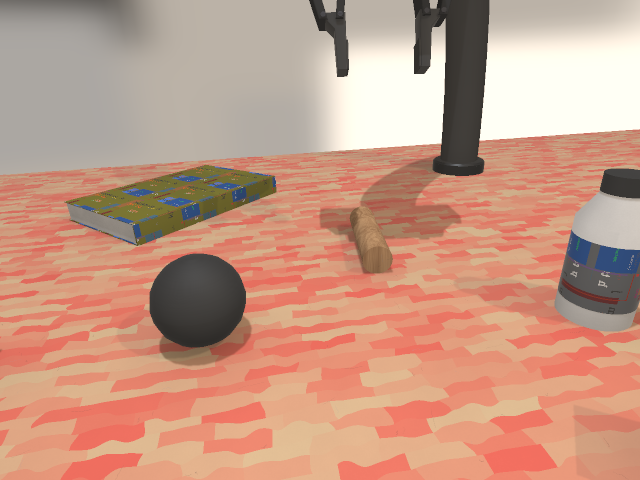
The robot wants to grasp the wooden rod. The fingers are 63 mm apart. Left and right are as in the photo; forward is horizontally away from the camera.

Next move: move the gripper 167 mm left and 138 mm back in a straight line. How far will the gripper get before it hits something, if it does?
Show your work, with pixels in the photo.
Path of the gripper's tip: (382, 71) to (140, 85)
Height above the table: 179 mm to 179 mm
Nothing is in the way.
Answer: All the way
